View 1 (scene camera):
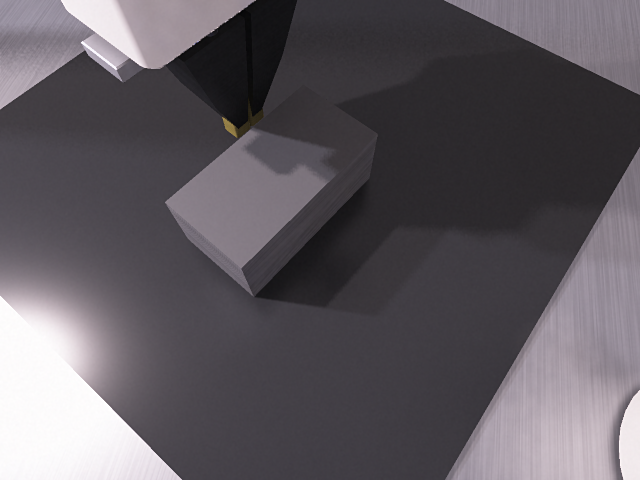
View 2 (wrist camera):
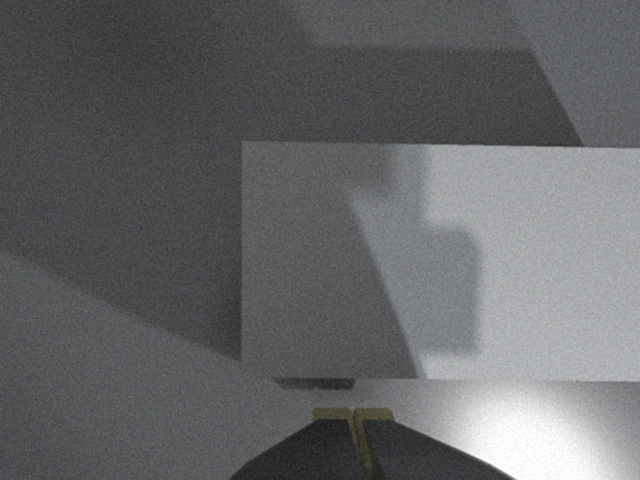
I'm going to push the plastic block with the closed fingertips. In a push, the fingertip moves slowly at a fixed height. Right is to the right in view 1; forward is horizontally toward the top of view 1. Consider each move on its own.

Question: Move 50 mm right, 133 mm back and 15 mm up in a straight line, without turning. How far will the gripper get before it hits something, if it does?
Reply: About 13 mm

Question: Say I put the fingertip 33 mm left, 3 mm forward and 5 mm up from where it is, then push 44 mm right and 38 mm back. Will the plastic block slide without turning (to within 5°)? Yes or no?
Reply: Yes

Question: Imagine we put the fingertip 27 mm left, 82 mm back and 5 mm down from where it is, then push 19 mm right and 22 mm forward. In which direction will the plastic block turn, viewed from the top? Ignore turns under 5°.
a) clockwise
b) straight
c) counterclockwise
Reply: b

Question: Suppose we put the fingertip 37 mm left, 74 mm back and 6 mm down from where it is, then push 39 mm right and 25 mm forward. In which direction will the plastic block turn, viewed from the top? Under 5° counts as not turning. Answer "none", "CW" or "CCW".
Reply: none

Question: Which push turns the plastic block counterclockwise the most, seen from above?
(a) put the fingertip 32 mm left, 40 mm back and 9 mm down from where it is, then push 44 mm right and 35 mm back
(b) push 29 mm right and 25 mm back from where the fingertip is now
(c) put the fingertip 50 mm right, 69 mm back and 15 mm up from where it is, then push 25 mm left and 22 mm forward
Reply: (a)

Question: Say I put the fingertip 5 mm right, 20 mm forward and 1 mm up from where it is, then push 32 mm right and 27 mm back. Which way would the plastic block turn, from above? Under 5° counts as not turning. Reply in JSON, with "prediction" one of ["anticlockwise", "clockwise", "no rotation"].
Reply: {"prediction": "clockwise"}

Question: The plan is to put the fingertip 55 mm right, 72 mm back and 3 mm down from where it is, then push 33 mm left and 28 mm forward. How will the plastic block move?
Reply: It slides along with almost no turn.

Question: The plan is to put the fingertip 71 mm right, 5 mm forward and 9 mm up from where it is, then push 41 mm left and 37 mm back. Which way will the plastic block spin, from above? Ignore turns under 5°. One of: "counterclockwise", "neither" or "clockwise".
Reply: neither

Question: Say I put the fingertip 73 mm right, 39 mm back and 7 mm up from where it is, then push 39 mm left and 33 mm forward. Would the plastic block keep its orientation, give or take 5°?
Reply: No

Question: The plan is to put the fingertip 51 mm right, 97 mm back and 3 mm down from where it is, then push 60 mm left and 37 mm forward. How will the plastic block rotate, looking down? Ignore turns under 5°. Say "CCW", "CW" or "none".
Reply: CW
